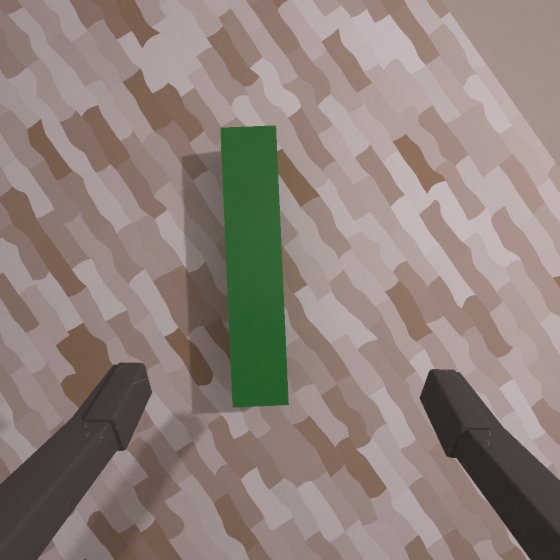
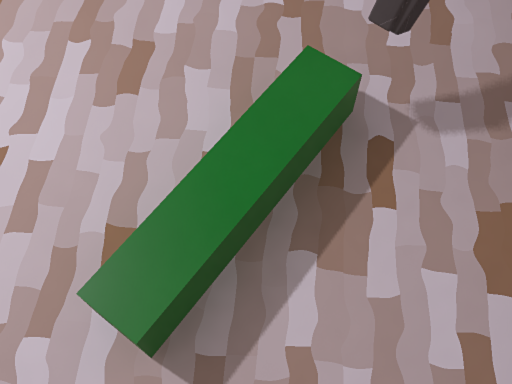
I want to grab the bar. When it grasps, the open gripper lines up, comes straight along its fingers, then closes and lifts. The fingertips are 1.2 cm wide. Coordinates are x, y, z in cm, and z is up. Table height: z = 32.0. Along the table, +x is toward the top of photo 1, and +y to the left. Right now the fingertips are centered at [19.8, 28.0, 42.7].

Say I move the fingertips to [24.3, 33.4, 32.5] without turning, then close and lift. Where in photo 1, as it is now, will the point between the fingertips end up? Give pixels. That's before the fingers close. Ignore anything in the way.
[200, 264]

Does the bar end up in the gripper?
No.
